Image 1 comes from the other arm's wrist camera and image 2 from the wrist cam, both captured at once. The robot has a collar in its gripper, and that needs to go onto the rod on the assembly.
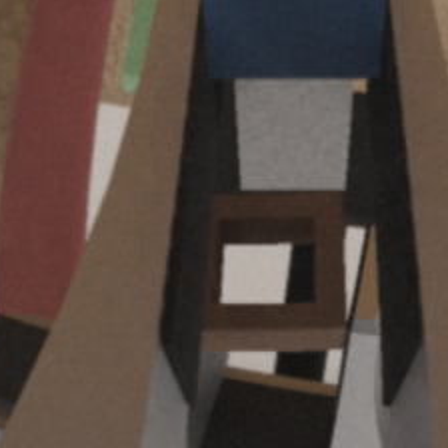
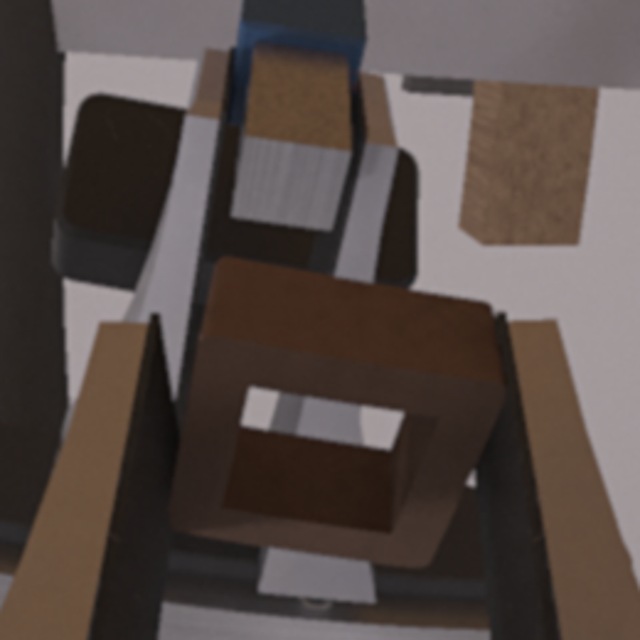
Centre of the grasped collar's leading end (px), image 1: (264, 259)
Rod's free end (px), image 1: (293, 151)
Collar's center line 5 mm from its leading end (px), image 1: (267, 273)
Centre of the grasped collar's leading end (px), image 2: (329, 381)
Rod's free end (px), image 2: (289, 185)
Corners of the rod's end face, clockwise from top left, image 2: (245, 136), (351, 151), (331, 230), (231, 216)
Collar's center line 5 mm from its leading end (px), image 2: (327, 426)
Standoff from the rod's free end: 26.1 mm
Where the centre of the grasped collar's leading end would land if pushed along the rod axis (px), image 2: (329, 171)
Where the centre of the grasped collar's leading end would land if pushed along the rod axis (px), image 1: (260, 134)
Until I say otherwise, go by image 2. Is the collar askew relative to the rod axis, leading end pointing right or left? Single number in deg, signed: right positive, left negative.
2
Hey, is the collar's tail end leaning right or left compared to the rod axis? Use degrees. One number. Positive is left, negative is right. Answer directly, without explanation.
2
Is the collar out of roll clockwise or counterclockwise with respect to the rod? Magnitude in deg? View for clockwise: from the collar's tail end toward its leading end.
Clockwise, 1 deg
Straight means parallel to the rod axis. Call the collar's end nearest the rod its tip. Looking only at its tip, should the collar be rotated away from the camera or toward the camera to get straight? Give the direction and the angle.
Toward the camera, 8°
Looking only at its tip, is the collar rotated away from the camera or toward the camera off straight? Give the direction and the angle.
Away from the camera, 8°
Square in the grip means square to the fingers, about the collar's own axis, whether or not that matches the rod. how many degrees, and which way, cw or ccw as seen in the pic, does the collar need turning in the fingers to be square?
12° ccw
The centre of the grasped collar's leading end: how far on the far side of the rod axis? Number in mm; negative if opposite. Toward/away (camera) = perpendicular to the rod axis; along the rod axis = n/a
-1.8
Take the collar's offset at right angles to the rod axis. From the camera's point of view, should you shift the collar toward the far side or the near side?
The far side
